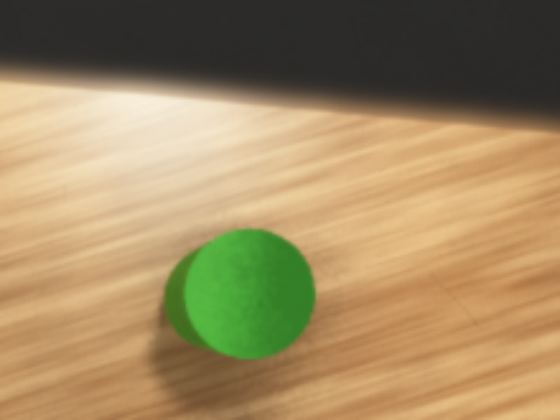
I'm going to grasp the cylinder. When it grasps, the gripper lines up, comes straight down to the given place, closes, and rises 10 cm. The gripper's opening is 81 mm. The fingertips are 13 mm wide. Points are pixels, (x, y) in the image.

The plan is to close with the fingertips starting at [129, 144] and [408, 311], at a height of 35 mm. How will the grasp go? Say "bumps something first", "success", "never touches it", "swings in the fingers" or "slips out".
slips out
